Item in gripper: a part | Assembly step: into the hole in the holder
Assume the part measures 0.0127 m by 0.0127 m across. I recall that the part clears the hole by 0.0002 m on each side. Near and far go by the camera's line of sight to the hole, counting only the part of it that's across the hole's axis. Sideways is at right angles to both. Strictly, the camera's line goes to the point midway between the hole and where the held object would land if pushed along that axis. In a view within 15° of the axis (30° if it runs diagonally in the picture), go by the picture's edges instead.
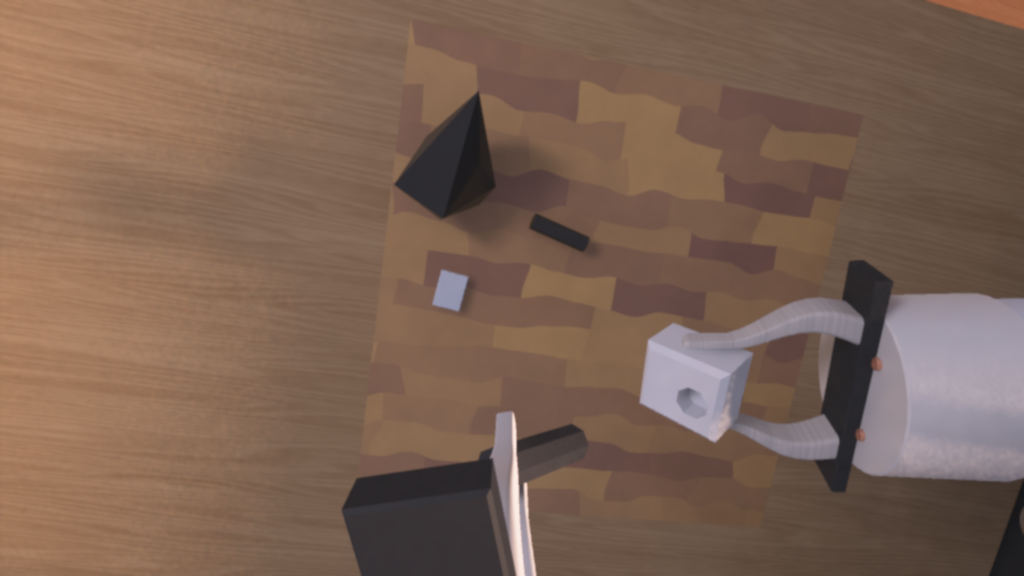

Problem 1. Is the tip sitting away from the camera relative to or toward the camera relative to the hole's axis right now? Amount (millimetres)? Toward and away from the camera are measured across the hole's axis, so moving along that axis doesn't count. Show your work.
Tip at [572, 442], hole at [691, 403]
Gap along the axis ≈ 55.8 mm
Pushed straight in, it lands at [653, 380]
Its miss has a component of 13.3 px away from the camera
Scale that way ≈ 1.76 px/mm
Offset = 13.3 / 1.76 = 7.6 mm
Answer: away, 7.6 mm

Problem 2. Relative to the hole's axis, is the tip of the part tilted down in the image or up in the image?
down

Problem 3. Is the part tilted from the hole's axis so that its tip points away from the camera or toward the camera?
away

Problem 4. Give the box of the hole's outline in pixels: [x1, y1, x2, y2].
[676, 387, 707, 418]

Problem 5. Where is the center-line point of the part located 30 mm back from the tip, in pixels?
[521, 460]
